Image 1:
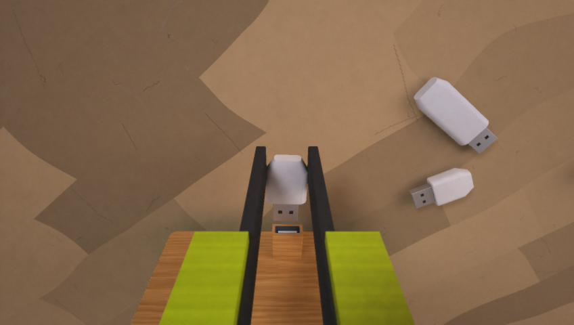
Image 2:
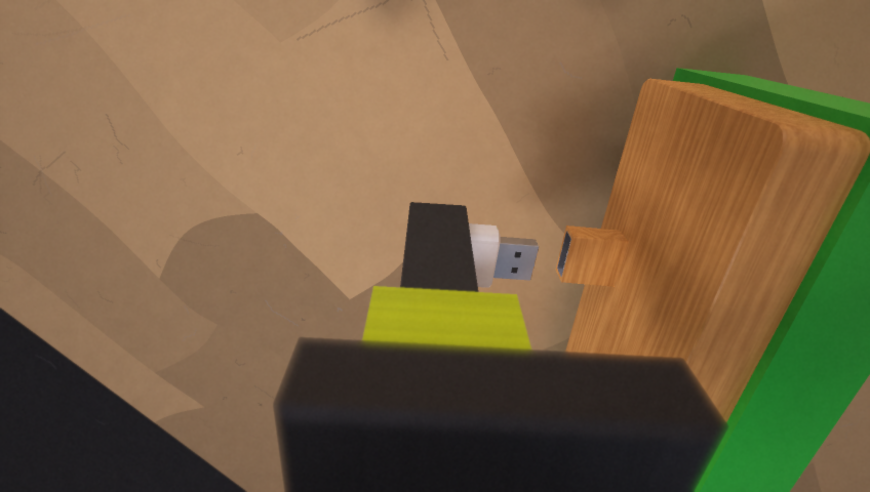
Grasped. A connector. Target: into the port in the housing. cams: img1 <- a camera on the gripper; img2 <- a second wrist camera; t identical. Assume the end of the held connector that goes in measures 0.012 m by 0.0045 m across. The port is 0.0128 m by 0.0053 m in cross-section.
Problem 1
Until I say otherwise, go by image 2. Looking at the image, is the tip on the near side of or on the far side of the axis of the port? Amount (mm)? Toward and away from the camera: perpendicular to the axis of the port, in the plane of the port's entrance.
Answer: Near side, 2.0 mm
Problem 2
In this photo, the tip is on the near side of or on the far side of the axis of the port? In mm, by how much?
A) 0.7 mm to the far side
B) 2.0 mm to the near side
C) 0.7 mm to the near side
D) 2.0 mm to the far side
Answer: B
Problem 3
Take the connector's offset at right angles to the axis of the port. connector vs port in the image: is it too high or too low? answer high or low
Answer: low
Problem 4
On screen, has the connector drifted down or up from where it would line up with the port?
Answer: Down
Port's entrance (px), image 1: x=287, y=229
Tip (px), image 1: x=285, y=218
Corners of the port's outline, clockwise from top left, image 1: x=275, y=226, x=299, y=226, x=300, y=233, x=275, y=232
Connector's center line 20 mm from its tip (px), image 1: x=286, y=185
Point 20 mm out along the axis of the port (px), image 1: x=288, y=197
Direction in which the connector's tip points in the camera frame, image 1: [-0.03, 0.86, 0.51]
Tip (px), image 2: x=533, y=260
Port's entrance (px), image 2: x=564, y=253
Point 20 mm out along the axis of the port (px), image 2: x=499, y=248
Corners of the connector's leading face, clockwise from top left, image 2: x=535, y=238, x=539, y=246, x=531, y=281, x=527, y=273
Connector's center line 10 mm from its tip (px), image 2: x=500, y=257
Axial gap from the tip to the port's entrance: 9.7 mm
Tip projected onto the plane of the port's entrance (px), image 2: x=565, y=262
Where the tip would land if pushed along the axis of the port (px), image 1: x=284, y=233
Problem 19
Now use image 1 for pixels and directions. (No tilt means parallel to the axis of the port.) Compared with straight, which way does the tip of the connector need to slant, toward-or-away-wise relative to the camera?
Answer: Toward the camera
